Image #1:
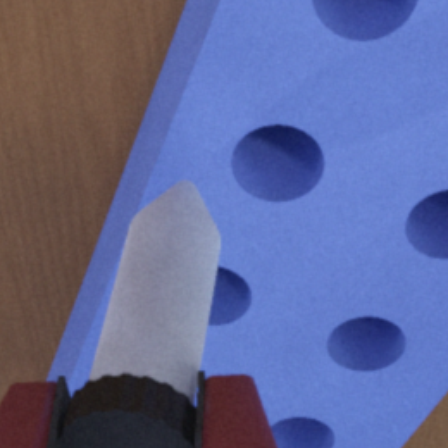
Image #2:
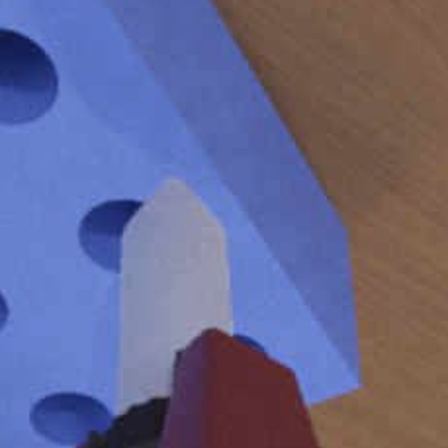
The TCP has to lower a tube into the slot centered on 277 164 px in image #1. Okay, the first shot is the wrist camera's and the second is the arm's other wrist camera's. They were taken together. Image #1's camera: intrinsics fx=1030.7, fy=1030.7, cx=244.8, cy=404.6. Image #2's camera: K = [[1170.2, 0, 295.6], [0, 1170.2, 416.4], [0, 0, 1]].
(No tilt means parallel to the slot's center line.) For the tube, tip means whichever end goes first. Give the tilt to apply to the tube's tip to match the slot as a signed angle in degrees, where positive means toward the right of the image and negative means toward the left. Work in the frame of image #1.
-3°

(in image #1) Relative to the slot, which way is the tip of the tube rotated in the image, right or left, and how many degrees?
Right, 3 degrees

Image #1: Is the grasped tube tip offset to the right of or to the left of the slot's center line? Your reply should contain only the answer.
left

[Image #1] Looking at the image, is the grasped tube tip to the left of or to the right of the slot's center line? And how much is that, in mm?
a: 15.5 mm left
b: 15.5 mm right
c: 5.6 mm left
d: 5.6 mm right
a

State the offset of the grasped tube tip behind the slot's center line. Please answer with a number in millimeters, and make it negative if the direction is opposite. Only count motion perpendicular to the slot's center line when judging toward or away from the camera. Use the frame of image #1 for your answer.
3.7

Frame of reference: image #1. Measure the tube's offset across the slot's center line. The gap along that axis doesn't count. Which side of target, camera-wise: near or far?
Far.
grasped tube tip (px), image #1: (185, 189)
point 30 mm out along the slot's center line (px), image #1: (274, 282)
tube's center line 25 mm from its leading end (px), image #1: (164, 285)
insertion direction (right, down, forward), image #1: [0.04, -0.76, 0.65]
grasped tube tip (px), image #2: (173, 187)
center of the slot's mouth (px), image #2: (127, 238)
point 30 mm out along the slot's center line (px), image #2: (115, 370)
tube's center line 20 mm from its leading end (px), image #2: (175, 271)
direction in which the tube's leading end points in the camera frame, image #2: [-0.08, -0.73, 0.67]
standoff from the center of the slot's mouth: 4.0 mm
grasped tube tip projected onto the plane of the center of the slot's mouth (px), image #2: (174, 171)
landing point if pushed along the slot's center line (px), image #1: (187, 174)

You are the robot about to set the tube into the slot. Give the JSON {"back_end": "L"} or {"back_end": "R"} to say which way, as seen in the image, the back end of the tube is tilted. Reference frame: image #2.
{"back_end": "R"}

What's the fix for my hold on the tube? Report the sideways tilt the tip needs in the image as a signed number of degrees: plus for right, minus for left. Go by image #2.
3°
